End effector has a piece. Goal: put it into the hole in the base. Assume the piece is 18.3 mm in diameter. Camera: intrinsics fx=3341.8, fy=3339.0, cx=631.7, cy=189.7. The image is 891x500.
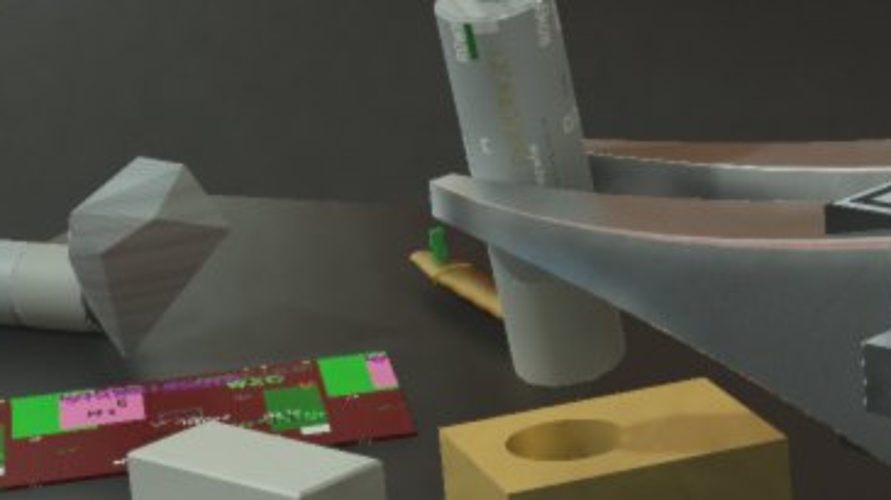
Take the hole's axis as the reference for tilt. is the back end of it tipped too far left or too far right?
left

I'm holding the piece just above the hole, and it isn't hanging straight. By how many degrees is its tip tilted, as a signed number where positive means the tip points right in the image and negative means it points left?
6°

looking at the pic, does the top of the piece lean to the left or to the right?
left

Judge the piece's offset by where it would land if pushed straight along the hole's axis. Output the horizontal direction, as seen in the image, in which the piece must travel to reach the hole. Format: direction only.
left

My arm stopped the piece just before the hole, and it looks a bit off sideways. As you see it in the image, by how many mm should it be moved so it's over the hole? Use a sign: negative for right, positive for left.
+1.7 mm

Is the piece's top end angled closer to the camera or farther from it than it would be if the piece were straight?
It's angled closer to the camera.

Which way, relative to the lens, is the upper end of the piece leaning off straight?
Toward the lens

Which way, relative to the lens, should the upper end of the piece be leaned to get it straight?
Away from the lens
